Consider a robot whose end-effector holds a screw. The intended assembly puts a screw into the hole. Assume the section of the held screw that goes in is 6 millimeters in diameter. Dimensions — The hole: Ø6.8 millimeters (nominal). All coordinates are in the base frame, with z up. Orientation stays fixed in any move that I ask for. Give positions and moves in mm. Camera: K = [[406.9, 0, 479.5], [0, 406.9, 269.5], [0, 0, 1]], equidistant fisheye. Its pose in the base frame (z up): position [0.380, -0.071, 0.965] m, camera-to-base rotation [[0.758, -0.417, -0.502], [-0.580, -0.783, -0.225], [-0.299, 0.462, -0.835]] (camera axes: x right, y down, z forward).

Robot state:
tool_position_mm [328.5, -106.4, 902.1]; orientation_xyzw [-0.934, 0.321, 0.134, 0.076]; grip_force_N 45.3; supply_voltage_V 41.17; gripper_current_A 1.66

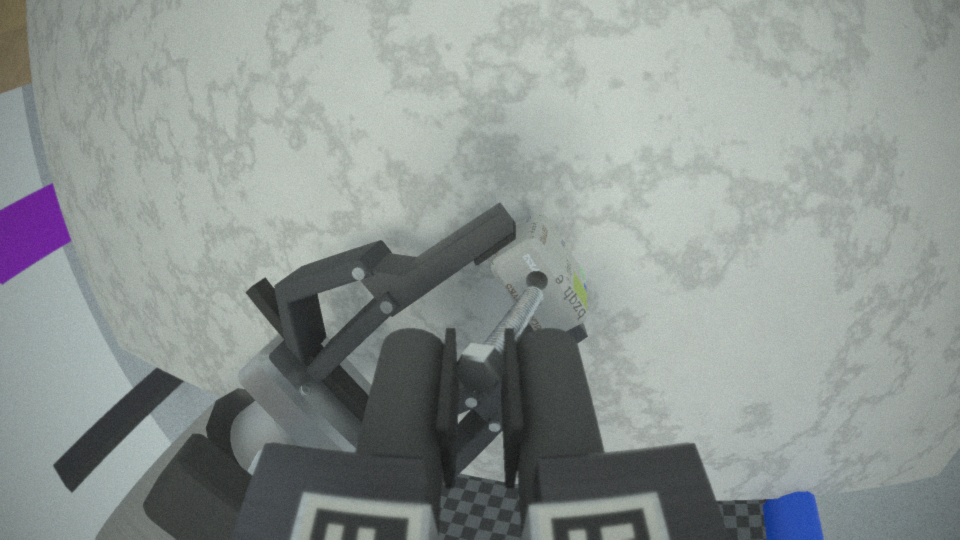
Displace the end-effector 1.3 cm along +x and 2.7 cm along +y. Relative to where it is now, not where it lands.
[13.0, 27.0, 0.0]
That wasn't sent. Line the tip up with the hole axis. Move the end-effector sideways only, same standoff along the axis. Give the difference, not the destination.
[-0.8, -1.0, 0.1]
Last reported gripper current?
1.66 A
